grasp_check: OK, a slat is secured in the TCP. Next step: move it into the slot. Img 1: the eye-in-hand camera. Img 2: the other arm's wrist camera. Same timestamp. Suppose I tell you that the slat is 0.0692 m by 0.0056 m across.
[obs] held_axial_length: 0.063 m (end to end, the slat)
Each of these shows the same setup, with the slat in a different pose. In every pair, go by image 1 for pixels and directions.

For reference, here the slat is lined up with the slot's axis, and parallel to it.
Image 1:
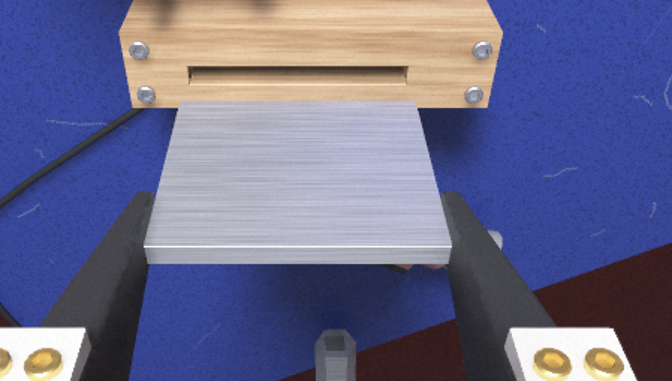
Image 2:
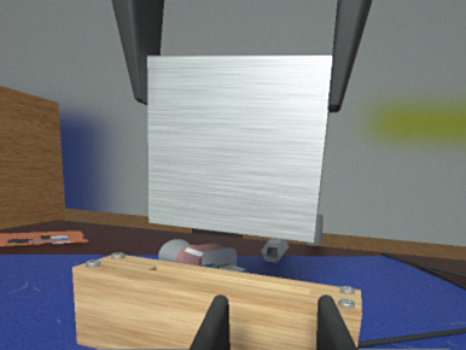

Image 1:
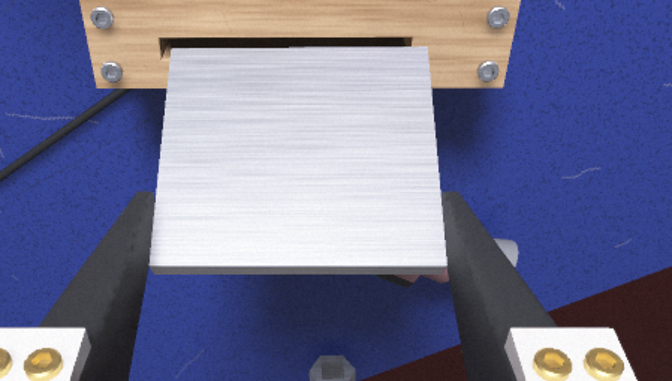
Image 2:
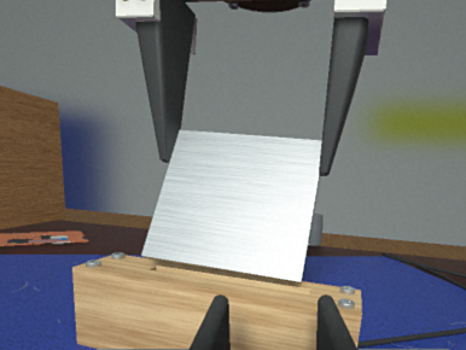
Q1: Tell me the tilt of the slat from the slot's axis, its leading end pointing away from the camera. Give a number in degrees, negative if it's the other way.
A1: -28
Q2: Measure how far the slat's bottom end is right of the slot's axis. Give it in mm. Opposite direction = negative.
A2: 4
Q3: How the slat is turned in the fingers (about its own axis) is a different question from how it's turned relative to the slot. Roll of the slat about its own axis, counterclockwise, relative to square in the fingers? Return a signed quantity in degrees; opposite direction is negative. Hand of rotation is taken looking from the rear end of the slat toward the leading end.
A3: 1
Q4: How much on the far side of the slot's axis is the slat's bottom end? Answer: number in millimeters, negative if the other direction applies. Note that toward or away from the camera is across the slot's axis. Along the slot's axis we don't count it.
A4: 0
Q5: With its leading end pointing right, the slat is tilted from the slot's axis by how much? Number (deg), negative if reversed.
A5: 0
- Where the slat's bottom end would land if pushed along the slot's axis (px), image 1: (299, 48)

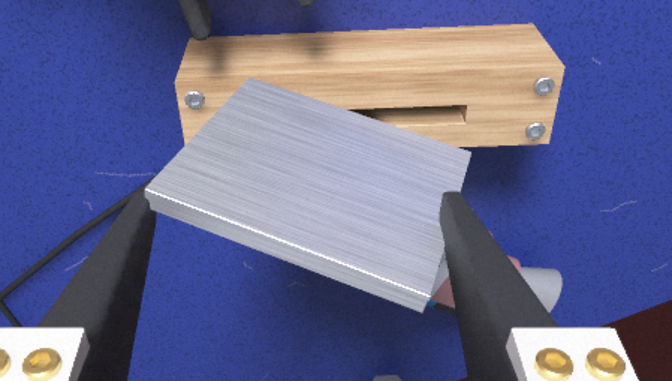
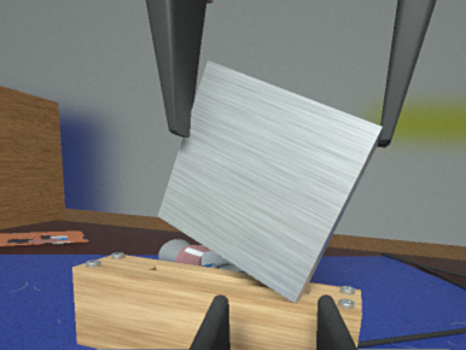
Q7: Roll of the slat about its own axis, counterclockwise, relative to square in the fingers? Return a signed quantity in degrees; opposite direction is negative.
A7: -10
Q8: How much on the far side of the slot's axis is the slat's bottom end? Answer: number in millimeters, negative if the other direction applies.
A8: -5
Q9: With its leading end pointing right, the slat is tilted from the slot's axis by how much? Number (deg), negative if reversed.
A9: 19
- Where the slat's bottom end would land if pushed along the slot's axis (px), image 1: (353, 103)
